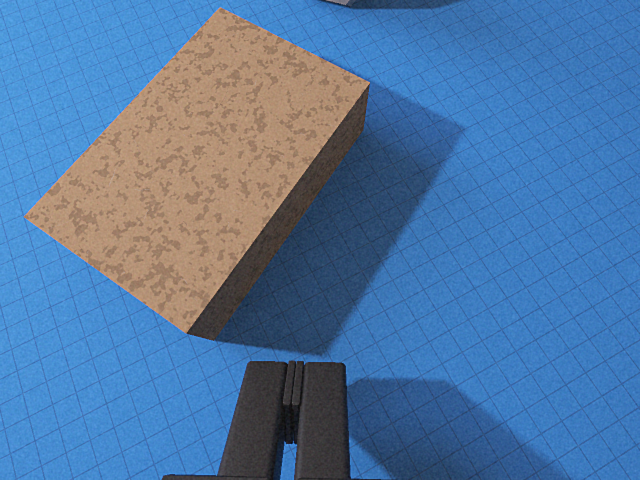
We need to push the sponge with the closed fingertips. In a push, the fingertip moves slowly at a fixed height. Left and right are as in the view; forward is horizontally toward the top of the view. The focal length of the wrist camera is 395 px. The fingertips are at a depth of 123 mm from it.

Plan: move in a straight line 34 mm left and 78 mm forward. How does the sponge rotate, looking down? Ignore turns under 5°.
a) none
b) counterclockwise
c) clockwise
c

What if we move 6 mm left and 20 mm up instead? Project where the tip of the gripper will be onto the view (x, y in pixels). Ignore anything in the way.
(266, 381)
